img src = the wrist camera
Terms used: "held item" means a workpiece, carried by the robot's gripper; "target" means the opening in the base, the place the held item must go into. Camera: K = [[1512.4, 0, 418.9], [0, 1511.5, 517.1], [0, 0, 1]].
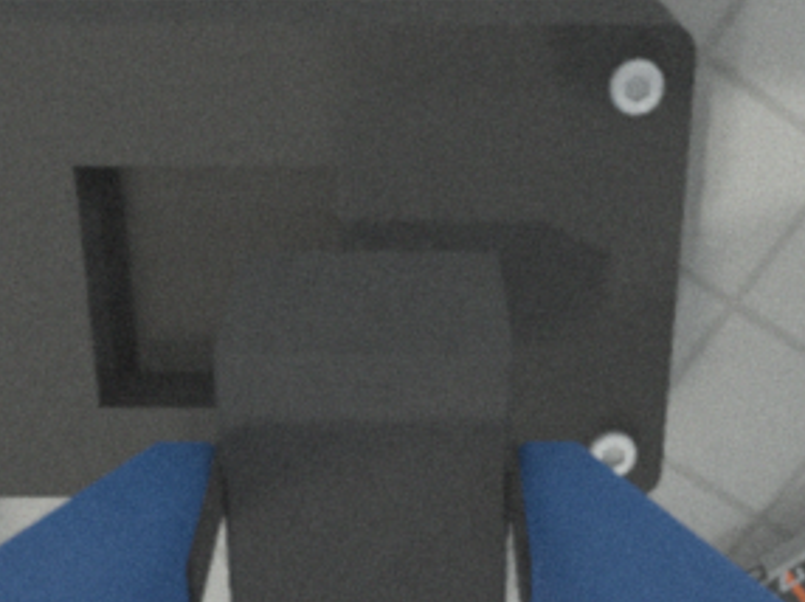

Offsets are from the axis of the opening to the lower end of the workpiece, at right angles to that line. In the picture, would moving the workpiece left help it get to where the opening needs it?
Yes
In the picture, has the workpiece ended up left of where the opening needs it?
No
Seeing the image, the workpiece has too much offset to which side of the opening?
The right
